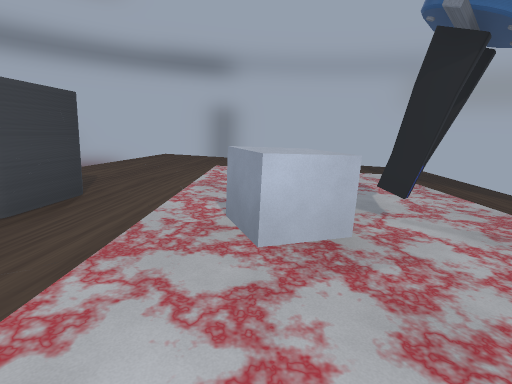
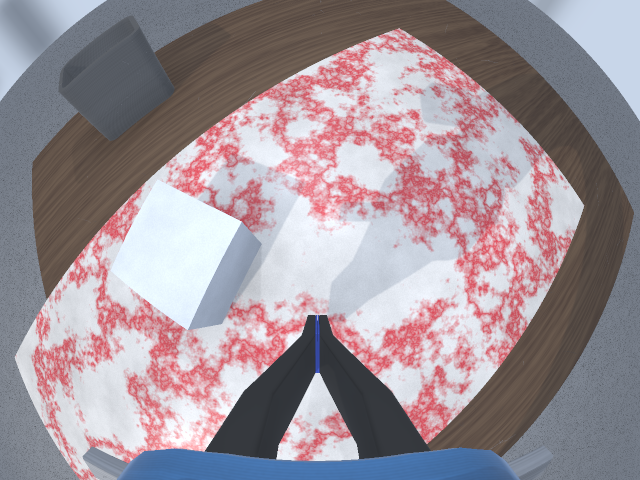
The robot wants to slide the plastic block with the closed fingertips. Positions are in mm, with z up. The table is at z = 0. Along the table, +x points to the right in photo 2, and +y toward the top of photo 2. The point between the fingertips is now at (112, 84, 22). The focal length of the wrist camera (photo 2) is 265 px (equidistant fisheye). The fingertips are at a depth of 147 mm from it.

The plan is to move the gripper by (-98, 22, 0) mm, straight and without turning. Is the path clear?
No

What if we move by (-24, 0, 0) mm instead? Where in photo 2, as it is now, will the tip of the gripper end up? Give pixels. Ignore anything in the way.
(276, 331)
